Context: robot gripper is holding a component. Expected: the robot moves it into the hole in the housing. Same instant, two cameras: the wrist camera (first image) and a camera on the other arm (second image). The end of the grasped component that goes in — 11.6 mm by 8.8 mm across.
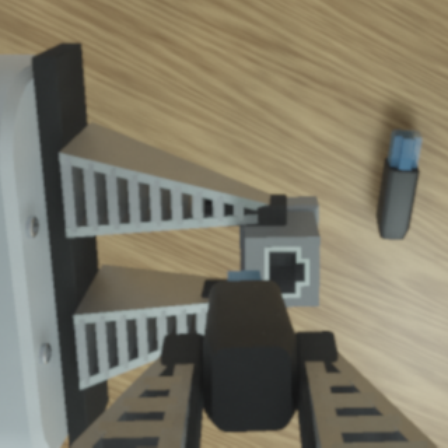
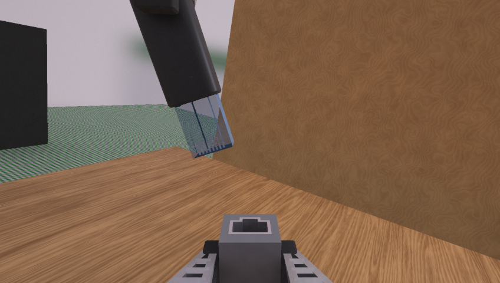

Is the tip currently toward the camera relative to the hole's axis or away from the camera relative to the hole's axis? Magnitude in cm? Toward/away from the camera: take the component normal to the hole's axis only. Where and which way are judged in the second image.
0.9 cm toward
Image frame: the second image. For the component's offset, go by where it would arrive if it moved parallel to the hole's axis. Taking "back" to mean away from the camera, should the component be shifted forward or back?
back
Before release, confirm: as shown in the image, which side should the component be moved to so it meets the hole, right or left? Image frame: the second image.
Right
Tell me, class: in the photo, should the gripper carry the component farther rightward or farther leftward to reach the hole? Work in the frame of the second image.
It should carry it farther rightward.
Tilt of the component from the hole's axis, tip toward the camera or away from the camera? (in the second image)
Toward
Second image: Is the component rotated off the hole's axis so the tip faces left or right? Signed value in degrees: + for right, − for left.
17
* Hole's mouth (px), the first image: [282, 272]
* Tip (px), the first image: [244, 298]
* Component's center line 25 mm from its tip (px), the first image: [246, 332]
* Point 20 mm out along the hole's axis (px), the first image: [287, 316]
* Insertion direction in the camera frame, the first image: [-0.02, -0.25, 0.97]
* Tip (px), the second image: [214, 150]
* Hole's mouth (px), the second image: [250, 226]
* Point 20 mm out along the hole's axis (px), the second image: [250, 171]
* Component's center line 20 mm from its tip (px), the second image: [190, 82]
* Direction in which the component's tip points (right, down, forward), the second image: [0.30, 0.94, 0.18]
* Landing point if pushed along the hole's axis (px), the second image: [217, 242]
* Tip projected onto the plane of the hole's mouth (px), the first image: [243, 236]
